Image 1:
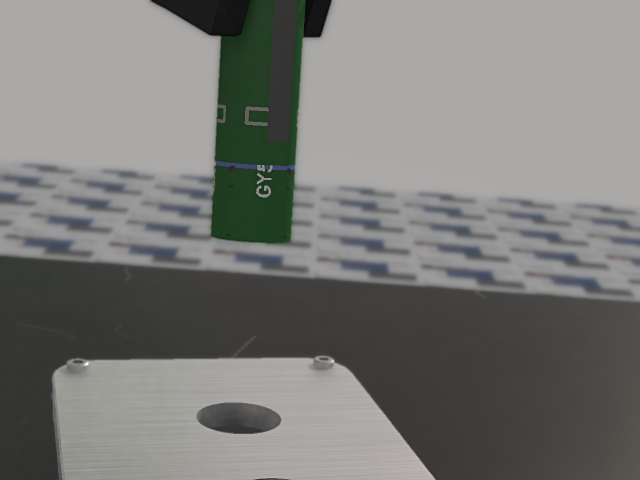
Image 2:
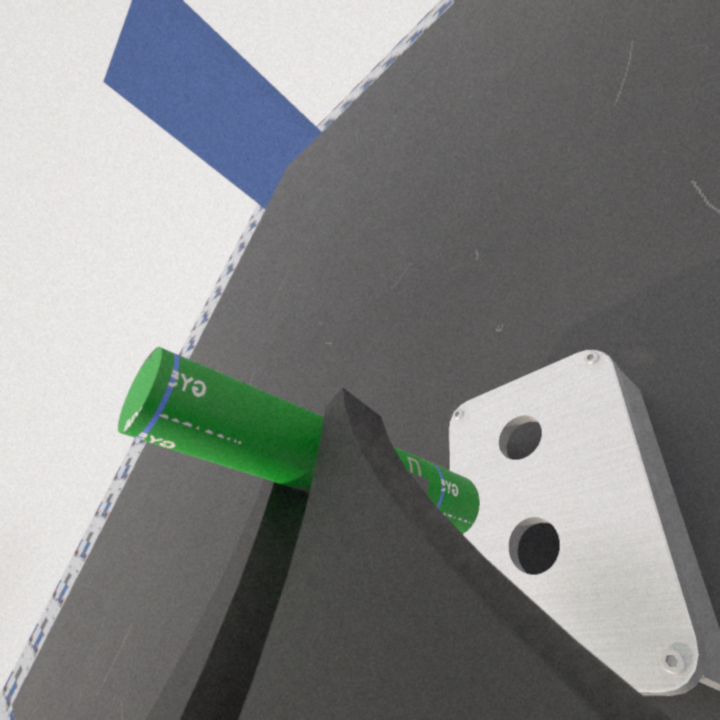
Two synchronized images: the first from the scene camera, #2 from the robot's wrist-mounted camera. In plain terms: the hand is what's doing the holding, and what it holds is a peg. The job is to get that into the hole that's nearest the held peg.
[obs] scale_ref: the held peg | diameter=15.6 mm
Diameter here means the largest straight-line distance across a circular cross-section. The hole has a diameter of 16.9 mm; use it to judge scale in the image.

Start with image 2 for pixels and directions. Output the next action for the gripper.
Tilt the peg's tail end 5.8° toward the top of the picture and 2.9° to the far side, pivoting on its leading end. Move the peg 1 mm toward the top of the picture. Then push it straight in.
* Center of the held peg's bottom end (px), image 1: [250, 237]
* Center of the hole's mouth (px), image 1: [238, 417]
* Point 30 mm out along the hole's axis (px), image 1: [247, 271]
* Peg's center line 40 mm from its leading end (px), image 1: [262, 27]
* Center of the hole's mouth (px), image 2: [533, 545]
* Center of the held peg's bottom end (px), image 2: [454, 505]
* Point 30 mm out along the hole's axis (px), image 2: [471, 510]
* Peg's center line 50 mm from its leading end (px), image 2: [299, 447]
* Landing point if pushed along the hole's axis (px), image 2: [532, 548]
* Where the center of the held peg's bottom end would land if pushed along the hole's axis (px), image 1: [240, 416]
